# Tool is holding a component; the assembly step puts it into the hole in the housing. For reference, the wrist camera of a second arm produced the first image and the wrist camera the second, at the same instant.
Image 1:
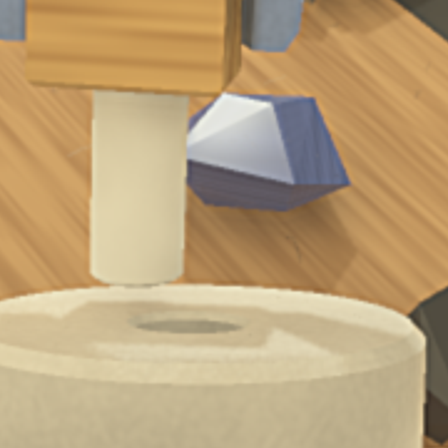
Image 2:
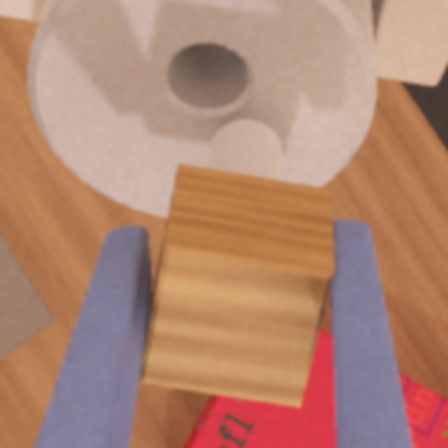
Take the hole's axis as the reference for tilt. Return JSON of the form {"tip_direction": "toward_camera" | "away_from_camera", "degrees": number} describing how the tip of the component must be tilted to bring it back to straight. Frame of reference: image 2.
{"tip_direction": "toward_camera", "degrees": 9}

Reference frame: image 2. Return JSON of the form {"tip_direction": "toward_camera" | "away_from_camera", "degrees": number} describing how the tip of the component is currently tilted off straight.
{"tip_direction": "away_from_camera", "degrees": 9}

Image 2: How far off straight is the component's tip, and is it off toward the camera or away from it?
9°, away from the camera

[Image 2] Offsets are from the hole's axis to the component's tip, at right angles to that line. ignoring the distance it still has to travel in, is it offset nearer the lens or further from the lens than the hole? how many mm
further from the lens, 7.2 mm

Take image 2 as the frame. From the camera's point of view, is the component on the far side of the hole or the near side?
The far side

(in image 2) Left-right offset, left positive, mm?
-4.9 mm
